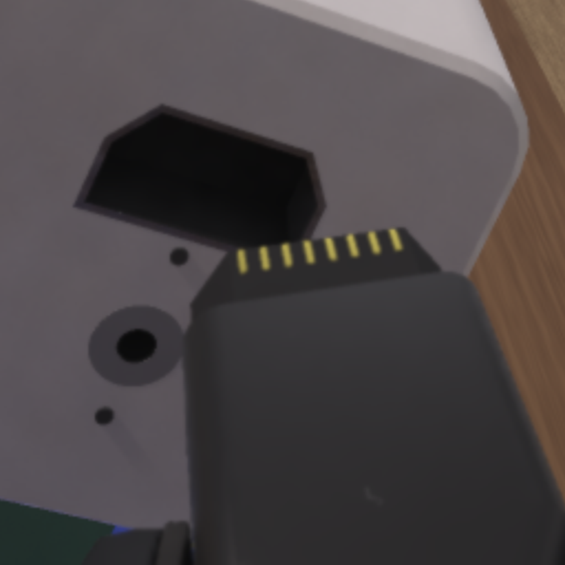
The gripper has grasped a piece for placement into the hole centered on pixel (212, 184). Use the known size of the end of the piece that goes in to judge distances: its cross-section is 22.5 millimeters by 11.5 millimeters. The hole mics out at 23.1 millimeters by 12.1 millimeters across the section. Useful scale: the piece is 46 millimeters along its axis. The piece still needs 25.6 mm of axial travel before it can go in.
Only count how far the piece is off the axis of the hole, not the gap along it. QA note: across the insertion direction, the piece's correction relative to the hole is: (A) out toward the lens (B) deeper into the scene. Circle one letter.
B
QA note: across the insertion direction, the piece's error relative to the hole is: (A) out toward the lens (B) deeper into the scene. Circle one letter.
A
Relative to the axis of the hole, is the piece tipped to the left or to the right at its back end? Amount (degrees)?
Right, 4°
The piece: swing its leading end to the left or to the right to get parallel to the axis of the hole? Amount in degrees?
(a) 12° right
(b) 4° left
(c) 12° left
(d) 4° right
d
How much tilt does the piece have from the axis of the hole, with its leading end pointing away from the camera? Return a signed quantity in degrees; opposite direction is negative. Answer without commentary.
+1
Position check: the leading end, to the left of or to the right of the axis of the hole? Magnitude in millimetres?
Right, 9.6 mm
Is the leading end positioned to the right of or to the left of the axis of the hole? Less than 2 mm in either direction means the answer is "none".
Right
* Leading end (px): [318, 294]
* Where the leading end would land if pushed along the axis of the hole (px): [303, 155]
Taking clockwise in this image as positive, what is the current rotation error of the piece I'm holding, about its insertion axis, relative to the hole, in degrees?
-25°
